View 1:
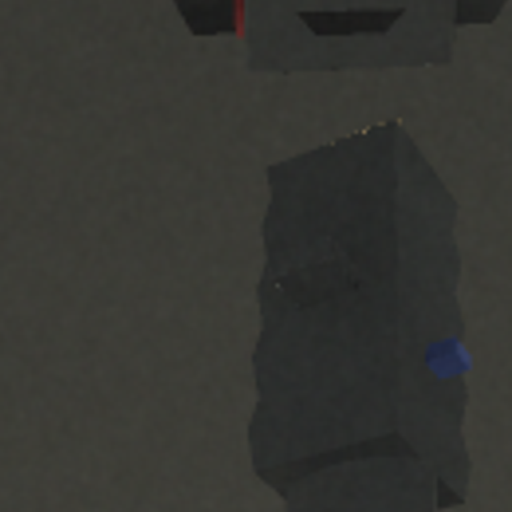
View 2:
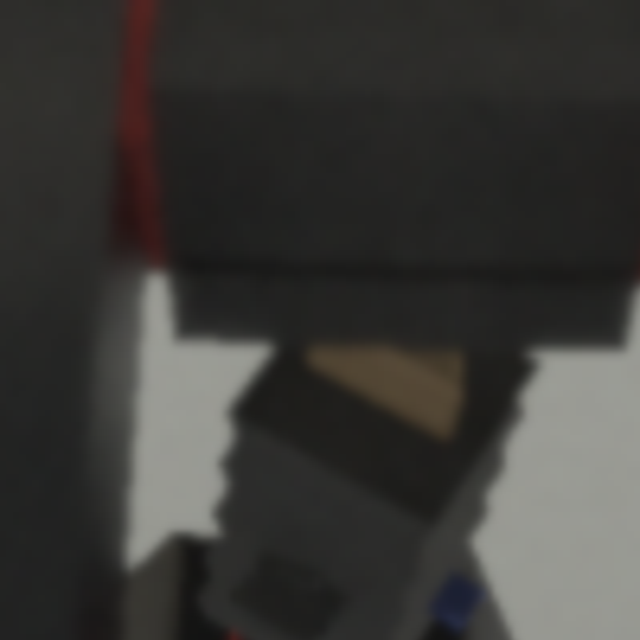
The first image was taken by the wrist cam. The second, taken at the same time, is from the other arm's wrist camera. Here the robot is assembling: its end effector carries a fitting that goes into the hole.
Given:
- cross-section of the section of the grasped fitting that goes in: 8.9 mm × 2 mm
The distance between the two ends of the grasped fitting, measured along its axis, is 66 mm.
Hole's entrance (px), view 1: (351, 22)
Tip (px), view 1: (364, 138)
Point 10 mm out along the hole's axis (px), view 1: (359, 92)
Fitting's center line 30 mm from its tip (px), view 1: (361, 405)
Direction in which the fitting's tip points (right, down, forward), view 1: [-0.02, -0.69, 0.72]
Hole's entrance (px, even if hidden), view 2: (402, 235)
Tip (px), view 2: (399, 336)
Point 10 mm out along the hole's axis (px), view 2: (398, 331)
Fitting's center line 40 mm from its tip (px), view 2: (329, 609)
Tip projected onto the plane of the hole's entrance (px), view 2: (405, 202)
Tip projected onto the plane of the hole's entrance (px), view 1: (351, 37)
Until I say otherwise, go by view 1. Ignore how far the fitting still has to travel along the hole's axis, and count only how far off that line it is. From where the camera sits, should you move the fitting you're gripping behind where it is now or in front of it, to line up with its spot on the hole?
In front
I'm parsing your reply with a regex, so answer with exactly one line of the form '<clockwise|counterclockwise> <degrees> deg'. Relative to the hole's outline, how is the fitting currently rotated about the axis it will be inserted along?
counterclockwise 29.1 deg
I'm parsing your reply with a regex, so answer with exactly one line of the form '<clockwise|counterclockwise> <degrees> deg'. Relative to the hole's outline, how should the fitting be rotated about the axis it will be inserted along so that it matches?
clockwise 29.1 deg
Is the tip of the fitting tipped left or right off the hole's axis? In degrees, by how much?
Right, 5.4°
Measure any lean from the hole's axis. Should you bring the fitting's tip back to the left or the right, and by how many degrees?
The left, 5.4°
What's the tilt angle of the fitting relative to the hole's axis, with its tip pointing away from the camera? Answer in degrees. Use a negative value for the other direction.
0.9
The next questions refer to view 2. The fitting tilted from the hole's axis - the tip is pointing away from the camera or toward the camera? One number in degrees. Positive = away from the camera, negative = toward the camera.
0.5
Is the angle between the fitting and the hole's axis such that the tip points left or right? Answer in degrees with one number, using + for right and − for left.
5.4
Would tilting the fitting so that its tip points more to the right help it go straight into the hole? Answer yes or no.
no
